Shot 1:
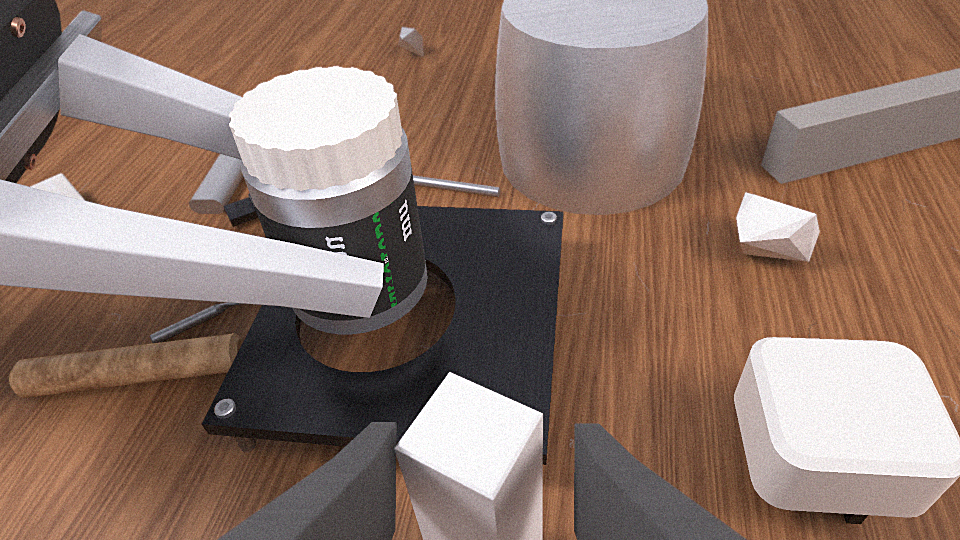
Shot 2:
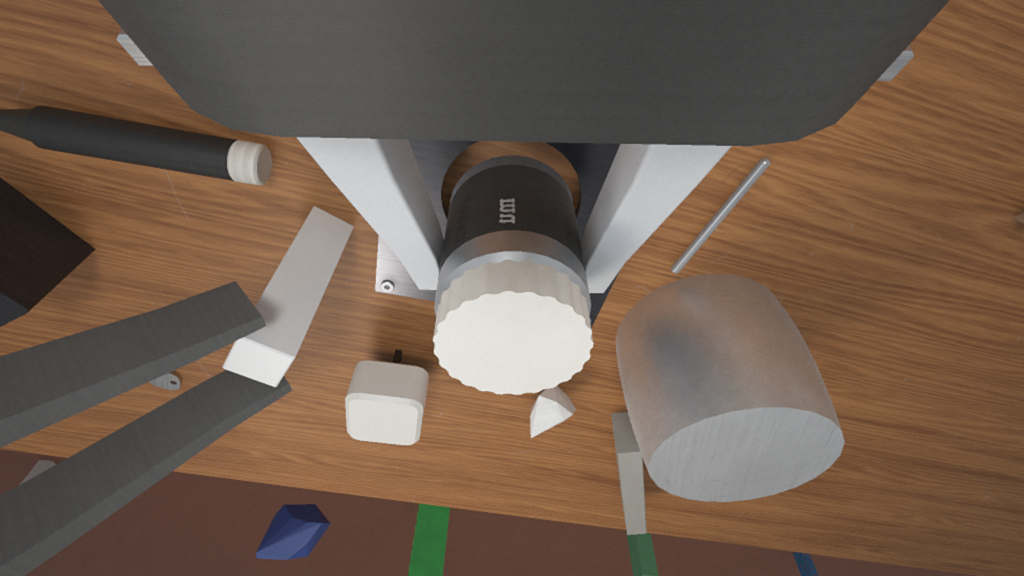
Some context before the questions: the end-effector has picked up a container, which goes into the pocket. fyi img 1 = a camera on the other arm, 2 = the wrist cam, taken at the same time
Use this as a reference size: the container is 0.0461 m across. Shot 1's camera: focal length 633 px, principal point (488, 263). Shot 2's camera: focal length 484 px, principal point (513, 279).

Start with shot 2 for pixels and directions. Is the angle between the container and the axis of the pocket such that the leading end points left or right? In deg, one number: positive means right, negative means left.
-1

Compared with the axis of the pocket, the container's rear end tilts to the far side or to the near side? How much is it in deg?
Far side, 1°

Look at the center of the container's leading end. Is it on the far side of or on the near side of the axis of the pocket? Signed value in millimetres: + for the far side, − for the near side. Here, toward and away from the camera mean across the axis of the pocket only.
-3
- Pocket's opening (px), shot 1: (375, 306)
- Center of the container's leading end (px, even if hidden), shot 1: (360, 286)
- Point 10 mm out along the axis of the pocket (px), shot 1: (370, 286)
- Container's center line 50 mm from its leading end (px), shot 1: (328, 162)
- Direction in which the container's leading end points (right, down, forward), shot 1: [0.04, 0.73, 0.68]
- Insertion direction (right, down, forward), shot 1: [0.06, 0.71, 0.70]
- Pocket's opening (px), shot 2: (511, 201)
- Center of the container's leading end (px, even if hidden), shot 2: (511, 208)
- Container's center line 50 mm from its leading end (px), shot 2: (512, 301)
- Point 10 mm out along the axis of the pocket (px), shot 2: (510, 215)
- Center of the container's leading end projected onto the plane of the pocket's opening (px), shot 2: (511, 193)
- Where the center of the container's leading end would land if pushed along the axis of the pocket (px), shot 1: (366, 306)

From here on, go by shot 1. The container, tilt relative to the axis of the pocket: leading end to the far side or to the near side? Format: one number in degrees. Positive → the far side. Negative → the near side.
-1
